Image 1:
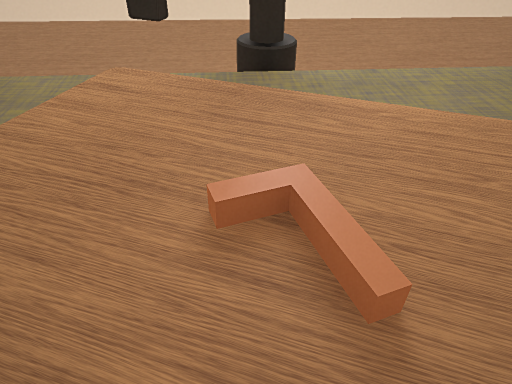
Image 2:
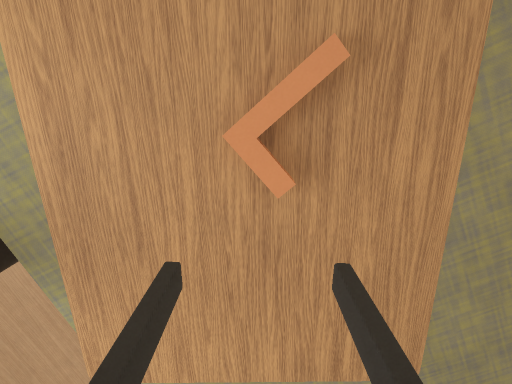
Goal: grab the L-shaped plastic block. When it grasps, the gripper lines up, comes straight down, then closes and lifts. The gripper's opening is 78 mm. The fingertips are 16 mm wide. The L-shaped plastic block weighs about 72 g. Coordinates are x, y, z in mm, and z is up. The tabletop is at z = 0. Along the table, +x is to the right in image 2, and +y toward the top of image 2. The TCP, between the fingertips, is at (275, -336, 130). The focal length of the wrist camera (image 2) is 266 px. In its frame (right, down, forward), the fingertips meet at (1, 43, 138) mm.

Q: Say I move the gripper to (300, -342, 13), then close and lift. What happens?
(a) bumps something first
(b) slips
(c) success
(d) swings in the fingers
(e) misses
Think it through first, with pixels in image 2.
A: Open fingertips: (243, 208) and (325, 208)
Their height above the table: 13 mm
Way in: clear.
Between the pads: nothing. They close 5 mm to the side of it.
Answer: e
